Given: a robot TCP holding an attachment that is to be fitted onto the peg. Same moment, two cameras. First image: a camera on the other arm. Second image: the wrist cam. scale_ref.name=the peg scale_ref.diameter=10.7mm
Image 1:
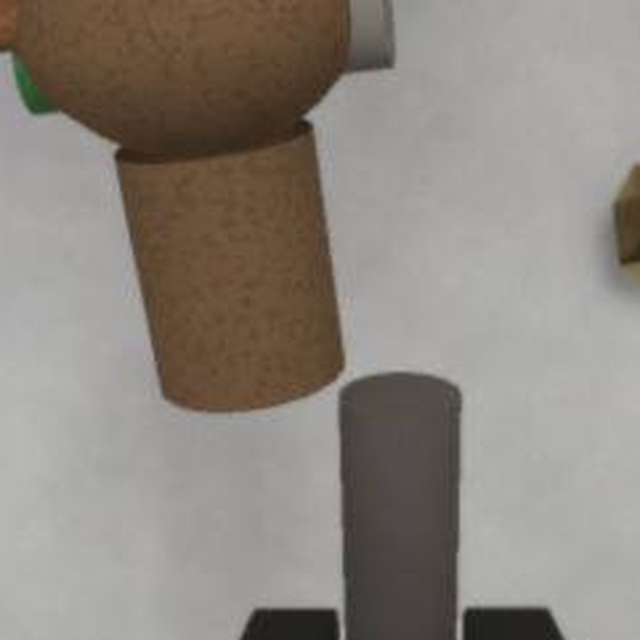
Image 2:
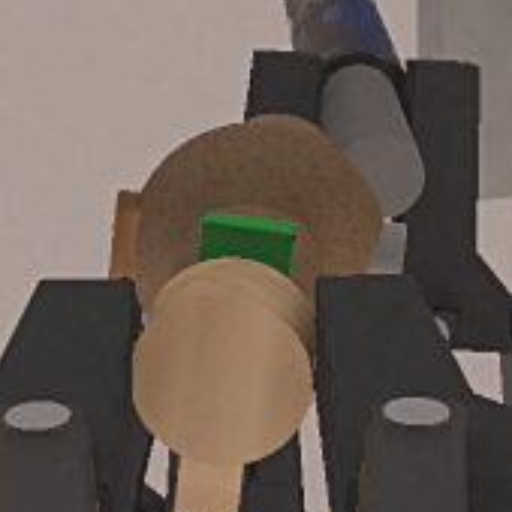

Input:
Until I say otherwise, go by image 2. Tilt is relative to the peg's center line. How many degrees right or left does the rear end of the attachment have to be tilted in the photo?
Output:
5° right.

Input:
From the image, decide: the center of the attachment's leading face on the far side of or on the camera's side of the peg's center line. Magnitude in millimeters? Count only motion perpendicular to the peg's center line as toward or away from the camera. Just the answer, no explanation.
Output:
3.1 mm to the camera's side

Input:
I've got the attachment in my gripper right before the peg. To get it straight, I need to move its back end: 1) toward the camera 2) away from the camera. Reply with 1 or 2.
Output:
2
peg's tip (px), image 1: [399, 394]
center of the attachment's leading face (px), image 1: [253, 378]
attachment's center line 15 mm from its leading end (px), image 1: [224, 203]
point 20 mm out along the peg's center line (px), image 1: [398, 159]
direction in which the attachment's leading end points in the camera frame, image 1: [0.13, 0.86, 0.49]
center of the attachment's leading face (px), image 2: [276, 179]
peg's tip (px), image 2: [380, 177]
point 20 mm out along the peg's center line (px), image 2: [396, 231]
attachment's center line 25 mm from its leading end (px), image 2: [259, 240]
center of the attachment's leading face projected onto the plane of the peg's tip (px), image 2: [276, 174]
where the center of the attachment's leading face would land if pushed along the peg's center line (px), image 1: [254, 397]
